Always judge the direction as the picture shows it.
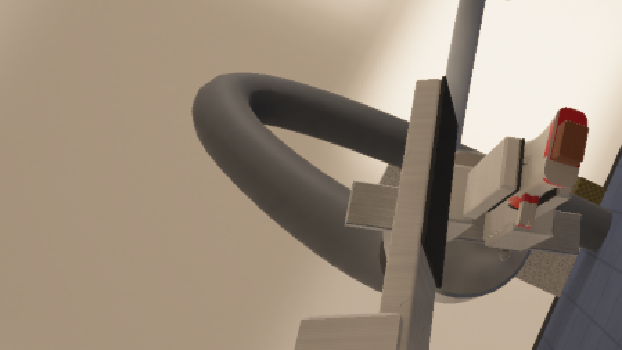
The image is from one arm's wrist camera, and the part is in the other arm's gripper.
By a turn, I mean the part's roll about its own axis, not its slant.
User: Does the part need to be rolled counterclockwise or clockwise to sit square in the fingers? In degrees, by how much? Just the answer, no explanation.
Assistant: 7° counterclockwise
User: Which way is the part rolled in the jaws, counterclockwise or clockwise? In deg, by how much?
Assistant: 7° clockwise
